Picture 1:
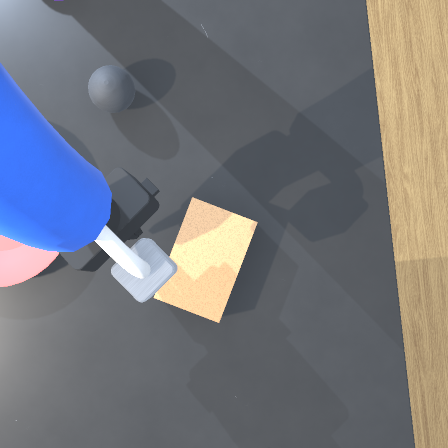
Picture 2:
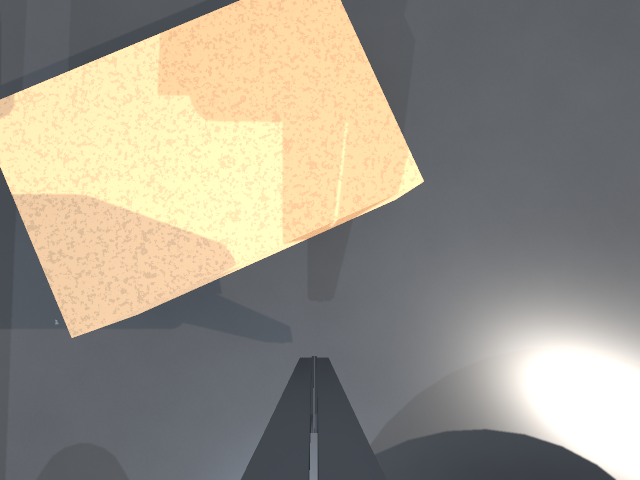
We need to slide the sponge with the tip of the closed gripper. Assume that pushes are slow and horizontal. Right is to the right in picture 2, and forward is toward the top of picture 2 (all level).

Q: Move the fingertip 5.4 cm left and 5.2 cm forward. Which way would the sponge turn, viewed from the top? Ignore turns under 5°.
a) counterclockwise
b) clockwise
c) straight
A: b
